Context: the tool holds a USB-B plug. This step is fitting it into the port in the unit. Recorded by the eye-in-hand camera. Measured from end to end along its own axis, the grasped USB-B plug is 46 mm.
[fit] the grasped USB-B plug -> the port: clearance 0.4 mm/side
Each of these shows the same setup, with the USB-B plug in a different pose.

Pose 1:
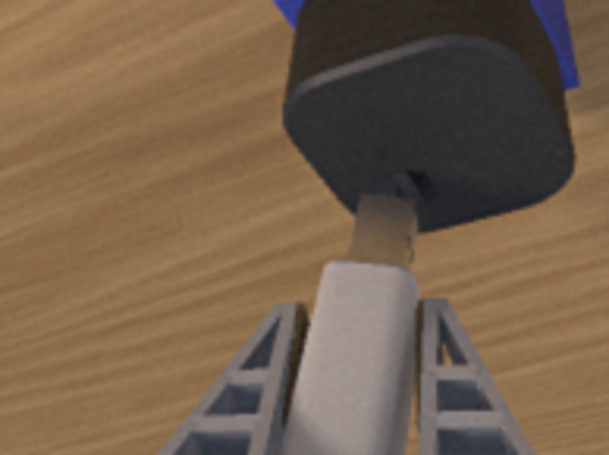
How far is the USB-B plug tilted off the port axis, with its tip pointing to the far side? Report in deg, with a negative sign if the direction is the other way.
-3
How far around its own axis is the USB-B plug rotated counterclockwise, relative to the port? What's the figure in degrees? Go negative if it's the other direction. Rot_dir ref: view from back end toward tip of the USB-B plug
-19
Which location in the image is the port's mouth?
[407, 190]

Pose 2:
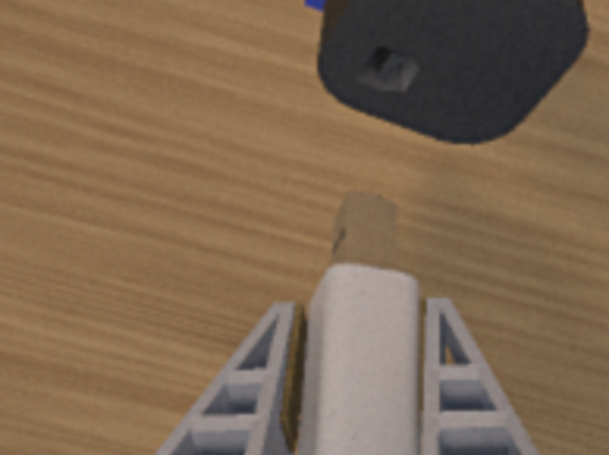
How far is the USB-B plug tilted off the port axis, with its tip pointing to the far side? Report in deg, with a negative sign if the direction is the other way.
-6
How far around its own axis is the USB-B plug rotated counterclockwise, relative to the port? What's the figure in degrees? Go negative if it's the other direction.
10
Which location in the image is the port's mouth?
[389, 71]

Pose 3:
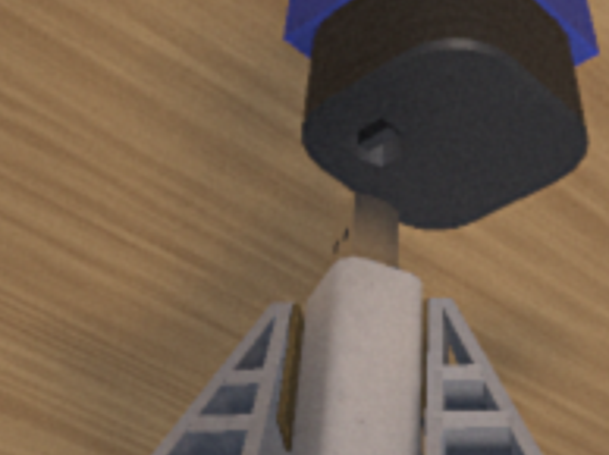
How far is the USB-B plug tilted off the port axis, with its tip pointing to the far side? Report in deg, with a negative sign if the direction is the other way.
0
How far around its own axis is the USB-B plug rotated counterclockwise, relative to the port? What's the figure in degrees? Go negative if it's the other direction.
24
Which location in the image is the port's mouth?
[377, 144]

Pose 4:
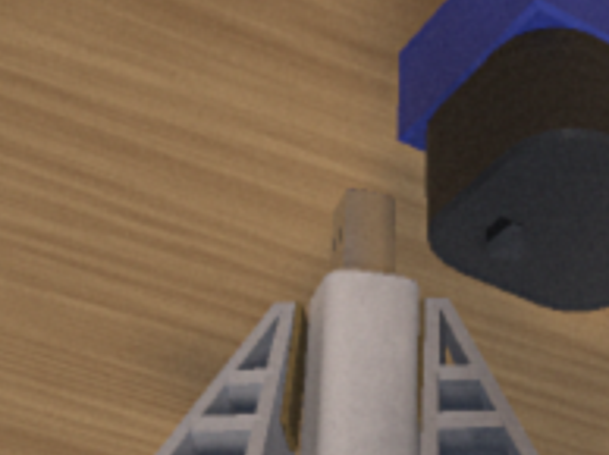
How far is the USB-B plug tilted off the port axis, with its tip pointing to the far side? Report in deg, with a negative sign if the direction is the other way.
-12
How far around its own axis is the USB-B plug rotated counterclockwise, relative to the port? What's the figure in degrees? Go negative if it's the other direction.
16
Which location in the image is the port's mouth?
[506, 240]

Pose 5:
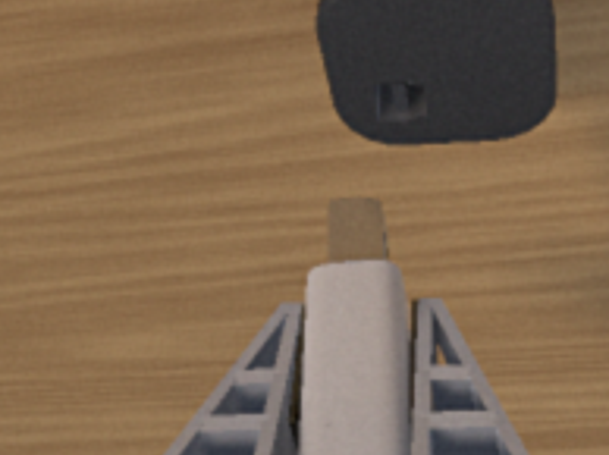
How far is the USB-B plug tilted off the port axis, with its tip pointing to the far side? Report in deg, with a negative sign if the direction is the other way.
1
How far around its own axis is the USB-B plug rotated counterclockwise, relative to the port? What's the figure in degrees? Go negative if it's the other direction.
0
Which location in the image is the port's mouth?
[400, 101]

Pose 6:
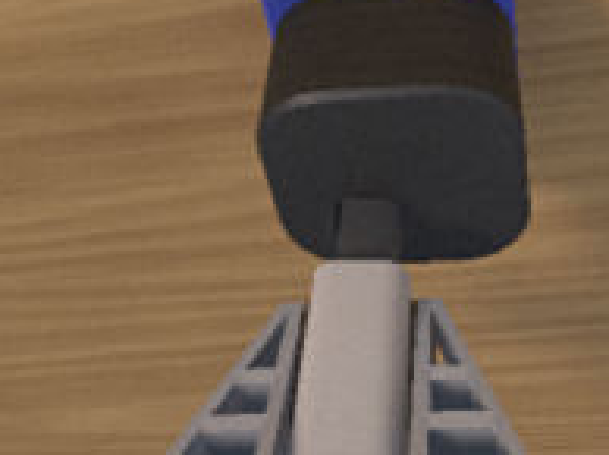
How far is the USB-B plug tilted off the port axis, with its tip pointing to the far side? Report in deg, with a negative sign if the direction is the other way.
0
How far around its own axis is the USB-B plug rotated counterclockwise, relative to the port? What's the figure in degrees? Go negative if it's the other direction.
0
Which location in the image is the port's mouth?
[354, 221]

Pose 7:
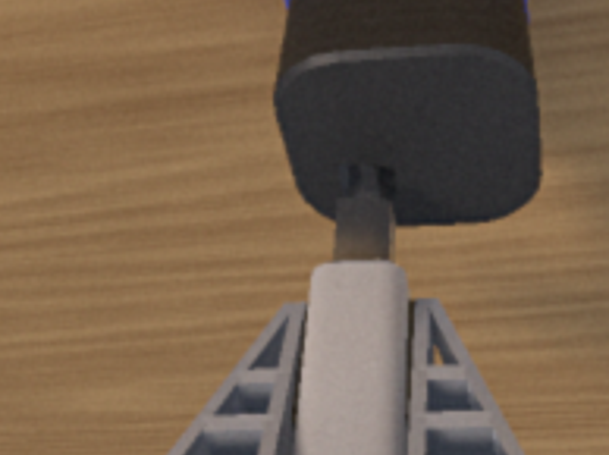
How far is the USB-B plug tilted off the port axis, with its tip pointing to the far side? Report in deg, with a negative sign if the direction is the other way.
0
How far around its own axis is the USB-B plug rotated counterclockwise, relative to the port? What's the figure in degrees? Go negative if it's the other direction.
0
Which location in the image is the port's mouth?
[369, 183]

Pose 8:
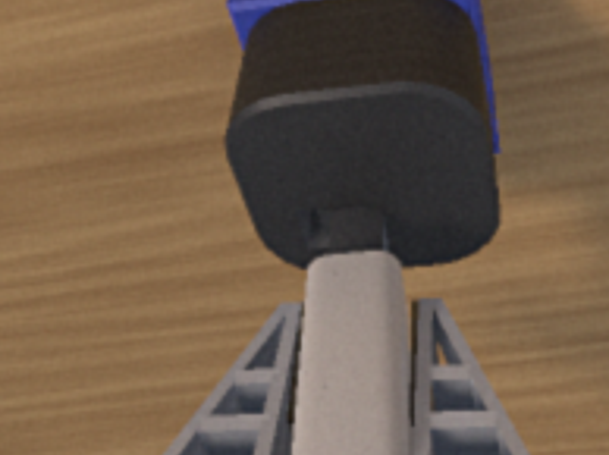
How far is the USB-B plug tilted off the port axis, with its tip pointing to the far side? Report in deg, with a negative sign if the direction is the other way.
11
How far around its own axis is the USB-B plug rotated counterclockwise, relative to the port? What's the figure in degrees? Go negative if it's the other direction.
-3
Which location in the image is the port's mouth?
[327, 227]
